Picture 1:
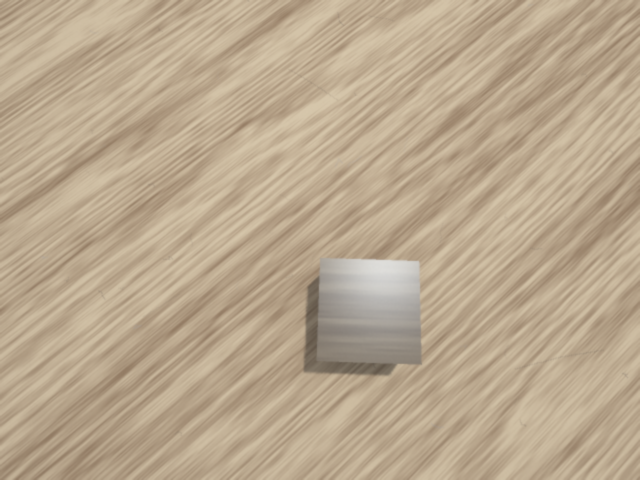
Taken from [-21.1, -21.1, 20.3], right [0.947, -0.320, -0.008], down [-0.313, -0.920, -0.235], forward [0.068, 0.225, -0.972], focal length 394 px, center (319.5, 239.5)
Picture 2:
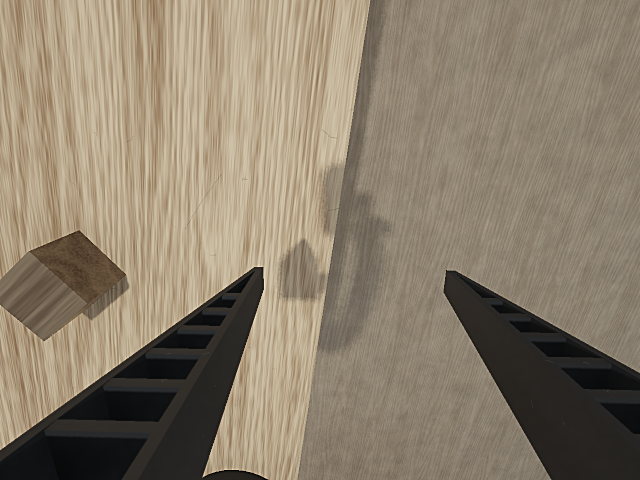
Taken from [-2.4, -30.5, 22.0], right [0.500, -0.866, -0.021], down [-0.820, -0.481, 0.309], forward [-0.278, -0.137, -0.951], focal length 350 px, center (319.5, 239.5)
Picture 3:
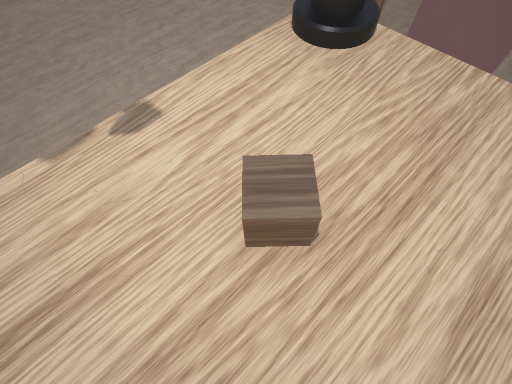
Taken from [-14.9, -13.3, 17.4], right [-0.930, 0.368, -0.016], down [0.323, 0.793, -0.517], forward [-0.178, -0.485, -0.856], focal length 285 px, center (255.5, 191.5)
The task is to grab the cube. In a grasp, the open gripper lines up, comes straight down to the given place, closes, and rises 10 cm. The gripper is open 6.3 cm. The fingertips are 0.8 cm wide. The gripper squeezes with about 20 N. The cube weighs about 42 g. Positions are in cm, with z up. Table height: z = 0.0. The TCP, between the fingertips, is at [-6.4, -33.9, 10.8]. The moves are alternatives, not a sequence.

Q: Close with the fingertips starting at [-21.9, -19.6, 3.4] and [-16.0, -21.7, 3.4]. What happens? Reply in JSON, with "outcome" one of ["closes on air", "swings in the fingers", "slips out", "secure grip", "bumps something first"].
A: {"outcome": "secure grip"}

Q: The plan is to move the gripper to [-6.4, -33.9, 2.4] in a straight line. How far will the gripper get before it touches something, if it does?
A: All the way

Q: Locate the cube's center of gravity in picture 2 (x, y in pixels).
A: [62, 283]

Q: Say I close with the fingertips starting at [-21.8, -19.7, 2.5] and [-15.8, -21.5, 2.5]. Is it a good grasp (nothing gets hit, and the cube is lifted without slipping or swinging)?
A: Yes.

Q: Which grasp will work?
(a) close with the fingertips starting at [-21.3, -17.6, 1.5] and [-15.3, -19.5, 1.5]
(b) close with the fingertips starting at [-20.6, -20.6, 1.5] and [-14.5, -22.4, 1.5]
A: (a)

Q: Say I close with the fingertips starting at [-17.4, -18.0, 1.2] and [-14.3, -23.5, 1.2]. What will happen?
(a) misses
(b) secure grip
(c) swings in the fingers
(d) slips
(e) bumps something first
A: d

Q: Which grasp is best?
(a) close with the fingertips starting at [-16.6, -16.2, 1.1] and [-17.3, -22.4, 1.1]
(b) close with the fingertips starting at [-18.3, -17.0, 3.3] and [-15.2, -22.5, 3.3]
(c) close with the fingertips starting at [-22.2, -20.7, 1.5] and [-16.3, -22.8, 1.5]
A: (c)

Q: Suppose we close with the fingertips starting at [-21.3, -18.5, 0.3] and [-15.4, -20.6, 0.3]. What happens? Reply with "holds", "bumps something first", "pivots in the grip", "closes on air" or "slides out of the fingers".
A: holds

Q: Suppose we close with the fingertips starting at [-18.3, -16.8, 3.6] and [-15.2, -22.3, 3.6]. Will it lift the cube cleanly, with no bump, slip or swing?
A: No.

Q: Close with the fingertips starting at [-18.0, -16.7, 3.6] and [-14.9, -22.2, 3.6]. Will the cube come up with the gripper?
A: No

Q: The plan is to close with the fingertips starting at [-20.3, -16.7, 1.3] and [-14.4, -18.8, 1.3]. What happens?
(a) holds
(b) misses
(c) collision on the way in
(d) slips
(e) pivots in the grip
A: b

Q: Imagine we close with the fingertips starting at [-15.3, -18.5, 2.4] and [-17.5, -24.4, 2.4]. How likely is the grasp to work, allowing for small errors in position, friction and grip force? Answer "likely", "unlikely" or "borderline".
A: borderline
